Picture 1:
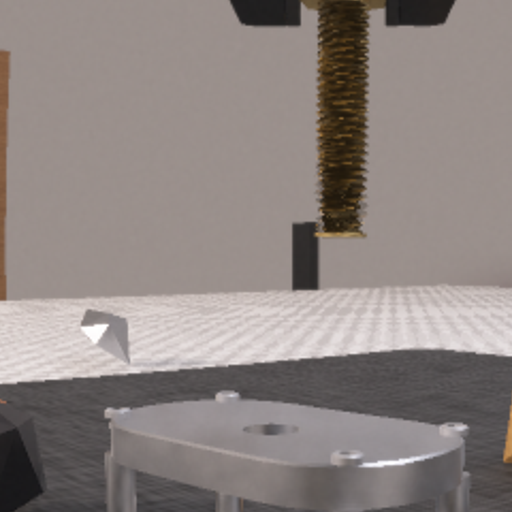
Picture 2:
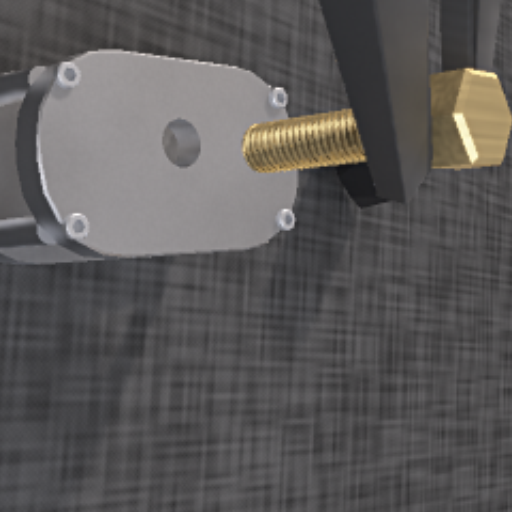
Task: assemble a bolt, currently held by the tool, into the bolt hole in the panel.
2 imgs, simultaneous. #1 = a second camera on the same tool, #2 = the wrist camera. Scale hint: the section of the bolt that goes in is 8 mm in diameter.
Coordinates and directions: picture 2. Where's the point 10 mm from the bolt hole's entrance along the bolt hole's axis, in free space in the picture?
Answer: (220, 136)

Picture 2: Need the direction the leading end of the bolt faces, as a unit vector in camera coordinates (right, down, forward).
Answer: [-0.83, 0.07, 0.56]

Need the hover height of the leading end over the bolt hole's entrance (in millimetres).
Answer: 29 mm

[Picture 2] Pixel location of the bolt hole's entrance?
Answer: (181, 143)

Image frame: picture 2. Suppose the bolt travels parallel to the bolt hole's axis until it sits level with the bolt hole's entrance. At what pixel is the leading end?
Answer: (138, 166)

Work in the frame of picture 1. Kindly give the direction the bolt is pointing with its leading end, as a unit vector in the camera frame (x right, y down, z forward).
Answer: [-0.01, 1.00, 0.03]

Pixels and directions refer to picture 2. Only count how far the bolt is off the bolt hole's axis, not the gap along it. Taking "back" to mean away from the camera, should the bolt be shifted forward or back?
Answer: back

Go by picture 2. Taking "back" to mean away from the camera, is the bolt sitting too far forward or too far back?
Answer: too far forward

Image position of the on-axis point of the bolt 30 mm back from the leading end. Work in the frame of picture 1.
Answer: (343, 34)

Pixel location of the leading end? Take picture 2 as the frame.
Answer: (259, 148)

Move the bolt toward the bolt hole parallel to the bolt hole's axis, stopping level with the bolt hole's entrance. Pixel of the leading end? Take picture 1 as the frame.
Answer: (340, 433)

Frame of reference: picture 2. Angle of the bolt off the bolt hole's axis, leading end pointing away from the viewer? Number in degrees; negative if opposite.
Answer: 0

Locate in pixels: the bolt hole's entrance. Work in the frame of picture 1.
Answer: (271, 429)

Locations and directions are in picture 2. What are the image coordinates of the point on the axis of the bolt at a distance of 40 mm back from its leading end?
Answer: (472, 119)

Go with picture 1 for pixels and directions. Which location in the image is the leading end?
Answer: (340, 237)

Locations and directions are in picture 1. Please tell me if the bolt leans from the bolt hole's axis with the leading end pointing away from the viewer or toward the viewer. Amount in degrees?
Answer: 0°

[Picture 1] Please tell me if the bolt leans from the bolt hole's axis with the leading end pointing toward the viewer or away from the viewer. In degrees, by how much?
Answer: 0°
